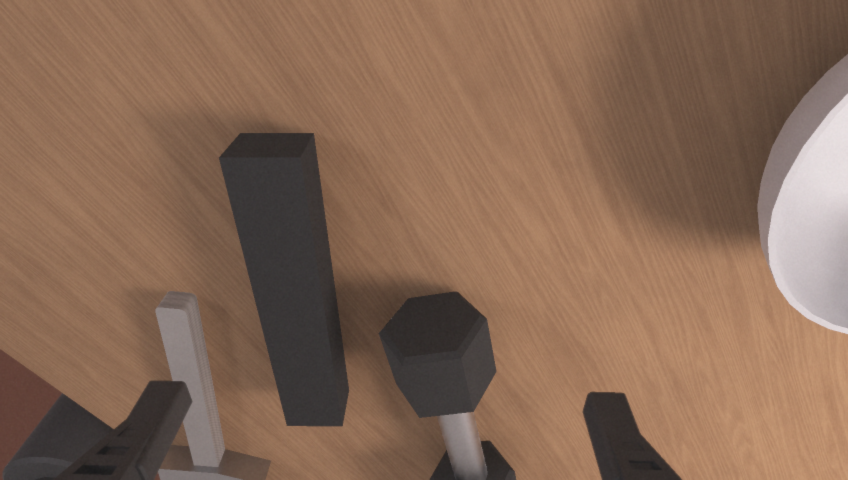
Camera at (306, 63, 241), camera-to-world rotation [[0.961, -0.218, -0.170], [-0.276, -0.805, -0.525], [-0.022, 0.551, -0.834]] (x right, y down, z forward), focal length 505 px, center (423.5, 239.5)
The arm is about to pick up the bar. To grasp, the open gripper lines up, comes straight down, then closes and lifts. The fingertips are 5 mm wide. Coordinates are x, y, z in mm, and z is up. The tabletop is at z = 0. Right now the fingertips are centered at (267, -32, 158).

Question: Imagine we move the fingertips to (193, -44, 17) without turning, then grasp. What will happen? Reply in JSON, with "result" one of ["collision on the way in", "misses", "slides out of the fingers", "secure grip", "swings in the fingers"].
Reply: {"result": "secure grip"}

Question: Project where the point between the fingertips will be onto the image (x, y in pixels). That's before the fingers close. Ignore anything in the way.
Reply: (281, 215)
